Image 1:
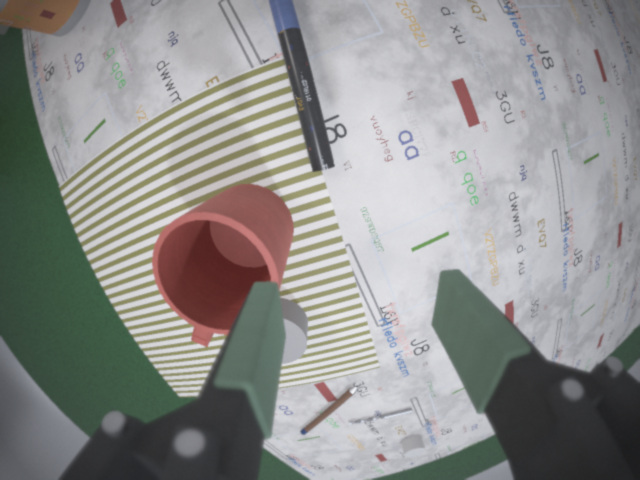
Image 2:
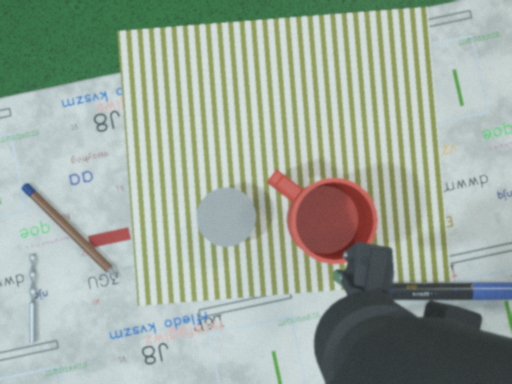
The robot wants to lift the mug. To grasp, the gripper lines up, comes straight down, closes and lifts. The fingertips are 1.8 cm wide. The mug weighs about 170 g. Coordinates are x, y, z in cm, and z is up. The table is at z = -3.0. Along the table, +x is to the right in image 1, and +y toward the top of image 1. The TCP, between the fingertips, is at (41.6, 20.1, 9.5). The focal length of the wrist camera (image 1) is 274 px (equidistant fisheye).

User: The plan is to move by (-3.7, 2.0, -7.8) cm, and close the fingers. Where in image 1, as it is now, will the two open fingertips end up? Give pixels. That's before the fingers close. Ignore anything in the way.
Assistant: (233, 197) and (318, 190)

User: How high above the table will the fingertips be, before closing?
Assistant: 4.6 cm

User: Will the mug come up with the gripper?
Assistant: No

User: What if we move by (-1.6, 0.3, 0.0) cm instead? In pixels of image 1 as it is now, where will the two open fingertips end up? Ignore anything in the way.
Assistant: (232, 300) and (389, 293)

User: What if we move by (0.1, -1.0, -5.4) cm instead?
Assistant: (299, 264) and (394, 258)

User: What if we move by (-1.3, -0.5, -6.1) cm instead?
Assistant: (272, 250) and (364, 245)

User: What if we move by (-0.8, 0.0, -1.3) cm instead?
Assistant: (265, 289) and (402, 281)
